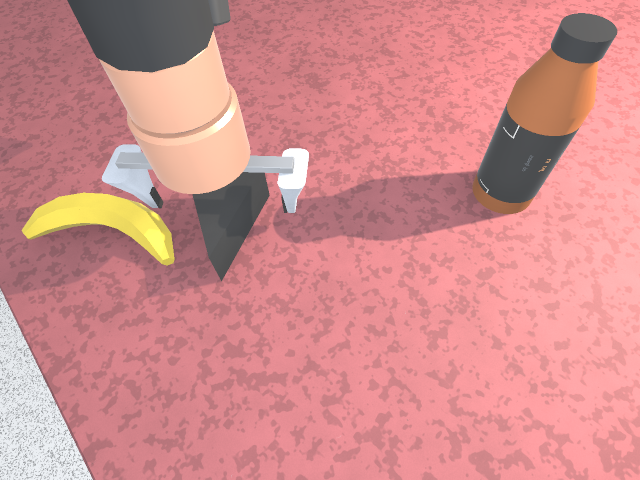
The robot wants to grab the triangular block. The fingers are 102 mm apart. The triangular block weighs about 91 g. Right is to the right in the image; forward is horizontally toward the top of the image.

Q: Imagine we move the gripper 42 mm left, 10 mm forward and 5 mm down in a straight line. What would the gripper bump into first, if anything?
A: The banana
